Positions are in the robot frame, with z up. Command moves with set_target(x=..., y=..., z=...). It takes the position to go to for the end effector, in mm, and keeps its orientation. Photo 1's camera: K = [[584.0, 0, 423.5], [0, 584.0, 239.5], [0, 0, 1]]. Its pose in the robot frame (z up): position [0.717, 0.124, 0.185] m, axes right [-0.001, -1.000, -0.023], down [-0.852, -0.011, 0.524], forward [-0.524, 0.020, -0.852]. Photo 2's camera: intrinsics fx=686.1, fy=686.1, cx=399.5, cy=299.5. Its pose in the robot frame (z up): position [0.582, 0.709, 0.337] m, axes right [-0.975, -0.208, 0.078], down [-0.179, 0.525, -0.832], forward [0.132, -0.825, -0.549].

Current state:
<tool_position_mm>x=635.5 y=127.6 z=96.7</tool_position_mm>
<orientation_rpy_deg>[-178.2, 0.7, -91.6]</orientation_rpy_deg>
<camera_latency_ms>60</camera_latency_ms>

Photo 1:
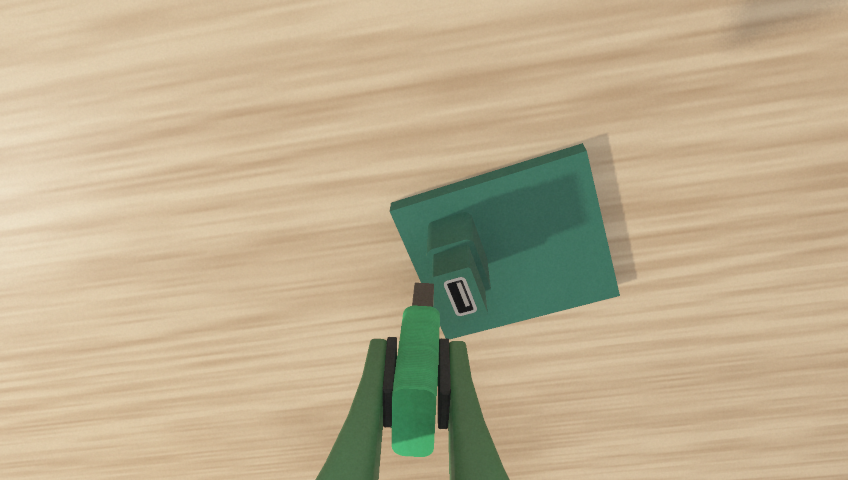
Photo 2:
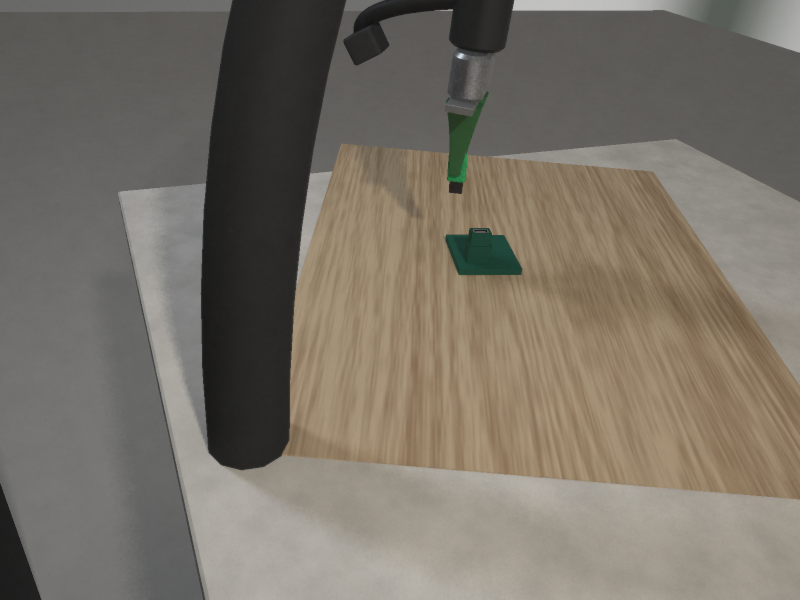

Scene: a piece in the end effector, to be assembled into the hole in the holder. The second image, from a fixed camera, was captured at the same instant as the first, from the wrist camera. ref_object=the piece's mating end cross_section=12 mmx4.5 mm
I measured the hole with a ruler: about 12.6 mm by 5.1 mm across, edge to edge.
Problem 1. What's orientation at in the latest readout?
[-178.2, 0.7, -91.6]
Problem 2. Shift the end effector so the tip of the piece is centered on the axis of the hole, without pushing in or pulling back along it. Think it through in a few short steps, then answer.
Now at x=635.5 y=127.6 z=96.7
Move by x=-28.0 y=-10.7 z=0.0
x: 635.5 - 28.0 = 607.5
y: 127.6 - 10.7 = 116.9
z: 96.7 + 0.0 = 96.7
Answer: set_target(x=607.5, y=116.9, z=96.7)
